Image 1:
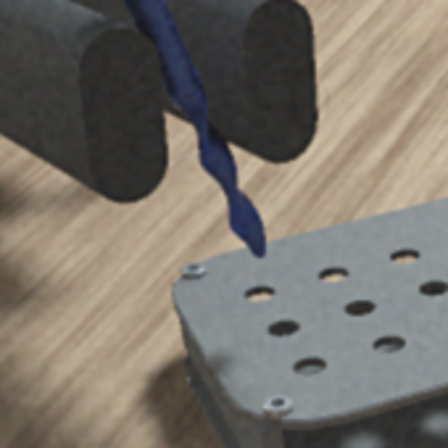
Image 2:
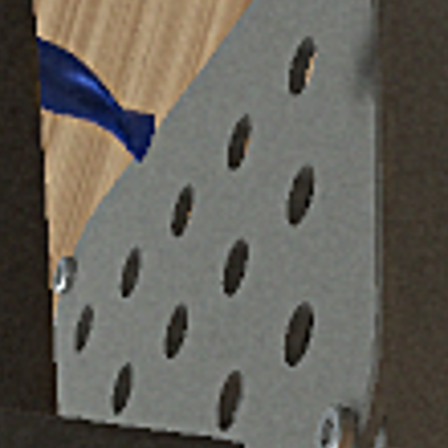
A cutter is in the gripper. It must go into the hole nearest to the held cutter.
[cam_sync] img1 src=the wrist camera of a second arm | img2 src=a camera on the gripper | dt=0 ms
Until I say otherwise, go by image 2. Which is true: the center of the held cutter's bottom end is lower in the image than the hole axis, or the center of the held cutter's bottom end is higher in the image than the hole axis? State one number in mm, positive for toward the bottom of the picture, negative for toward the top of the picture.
-1.3
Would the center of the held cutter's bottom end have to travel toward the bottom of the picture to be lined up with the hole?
Yes
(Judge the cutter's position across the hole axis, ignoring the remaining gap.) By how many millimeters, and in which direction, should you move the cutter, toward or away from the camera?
1.8 mm away from the camera
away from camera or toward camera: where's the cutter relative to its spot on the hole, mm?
toward camera, 1.8 mm
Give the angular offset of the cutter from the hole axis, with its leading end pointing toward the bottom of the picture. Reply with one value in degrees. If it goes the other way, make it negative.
16
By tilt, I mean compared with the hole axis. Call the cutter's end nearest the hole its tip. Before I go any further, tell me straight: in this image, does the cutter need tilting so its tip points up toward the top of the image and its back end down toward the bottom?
Yes
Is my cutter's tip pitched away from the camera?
Yes.
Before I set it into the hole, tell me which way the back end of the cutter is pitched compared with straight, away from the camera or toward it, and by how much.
Toward the camera by 7°
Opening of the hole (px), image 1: [283, 328]
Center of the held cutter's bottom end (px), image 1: [257, 249]
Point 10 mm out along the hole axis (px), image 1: [275, 271]
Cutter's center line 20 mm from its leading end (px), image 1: [210, 146]
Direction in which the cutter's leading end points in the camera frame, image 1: [0.24, 0.68, 0.70]
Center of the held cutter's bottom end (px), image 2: [145, 138]
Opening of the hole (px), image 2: [300, 195]
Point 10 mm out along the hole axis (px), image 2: [185, 165]
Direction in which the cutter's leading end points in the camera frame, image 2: [0.81, 0.54, 0.22]
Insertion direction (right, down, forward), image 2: [0.95, 0.28, 0.14]
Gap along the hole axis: 14.3 mm
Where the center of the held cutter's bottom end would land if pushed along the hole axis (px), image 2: [312, 182]
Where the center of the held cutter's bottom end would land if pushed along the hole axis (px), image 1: [269, 331]
